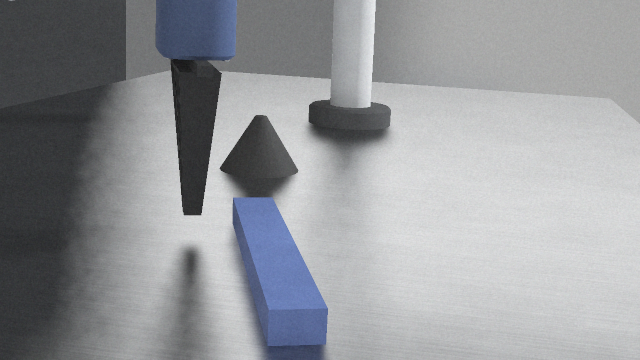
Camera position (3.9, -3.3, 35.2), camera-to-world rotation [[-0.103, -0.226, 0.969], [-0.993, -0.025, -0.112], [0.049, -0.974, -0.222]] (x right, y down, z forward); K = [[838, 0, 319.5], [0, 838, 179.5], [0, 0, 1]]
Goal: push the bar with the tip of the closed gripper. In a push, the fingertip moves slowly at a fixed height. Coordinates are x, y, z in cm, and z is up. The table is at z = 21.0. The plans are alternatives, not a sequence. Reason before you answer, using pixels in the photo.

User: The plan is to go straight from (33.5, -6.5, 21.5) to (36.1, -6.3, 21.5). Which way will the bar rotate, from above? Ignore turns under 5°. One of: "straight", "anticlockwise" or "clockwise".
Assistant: Center of mass: (270, 256)
Path: (305, 354) to (295, 327)
The line of the push goes through the center of mass.
That leaves almost no lever to turn it.
Answer: straight

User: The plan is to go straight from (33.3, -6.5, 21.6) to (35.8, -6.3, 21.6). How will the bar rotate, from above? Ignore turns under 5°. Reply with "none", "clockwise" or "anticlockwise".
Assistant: Center of mass: (270, 256)
Path: (306, 355) to (296, 328)
The line of the push goes through the center of mass.
That leaves almost no lever to turn it.
Answer: none
